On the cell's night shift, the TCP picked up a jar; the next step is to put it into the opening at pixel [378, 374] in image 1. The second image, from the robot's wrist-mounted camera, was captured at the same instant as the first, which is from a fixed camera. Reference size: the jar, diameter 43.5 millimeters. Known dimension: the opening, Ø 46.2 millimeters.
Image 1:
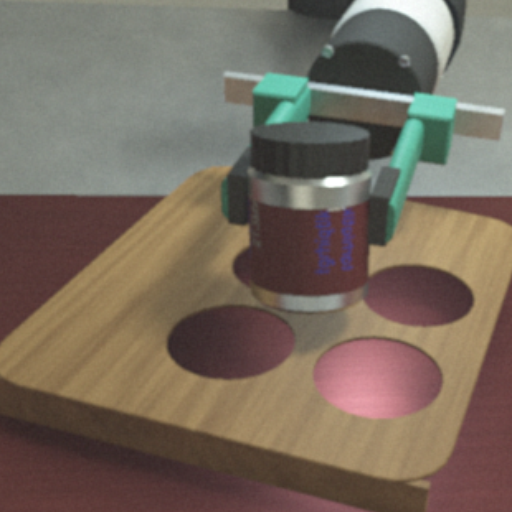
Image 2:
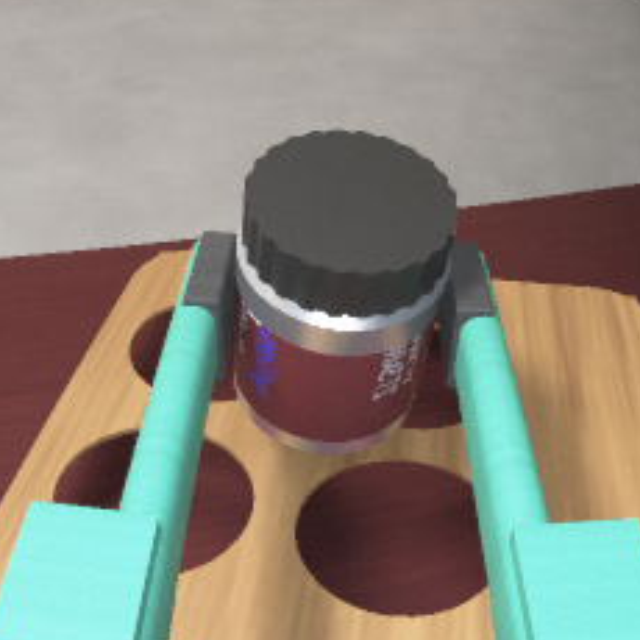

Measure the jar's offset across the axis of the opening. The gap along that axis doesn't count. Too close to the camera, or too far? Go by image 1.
Too far.
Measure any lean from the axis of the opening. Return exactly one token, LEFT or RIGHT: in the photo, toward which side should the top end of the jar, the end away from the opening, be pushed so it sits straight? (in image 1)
RIGHT
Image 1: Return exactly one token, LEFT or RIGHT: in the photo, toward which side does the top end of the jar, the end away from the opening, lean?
LEFT
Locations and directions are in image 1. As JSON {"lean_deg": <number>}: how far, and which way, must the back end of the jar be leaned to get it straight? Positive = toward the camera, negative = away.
{"lean_deg": 13}
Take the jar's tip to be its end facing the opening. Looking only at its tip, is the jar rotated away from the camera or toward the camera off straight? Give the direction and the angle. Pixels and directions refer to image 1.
Toward the camera, 13°
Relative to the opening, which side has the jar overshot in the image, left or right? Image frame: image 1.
Left
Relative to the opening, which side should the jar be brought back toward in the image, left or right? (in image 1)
Right
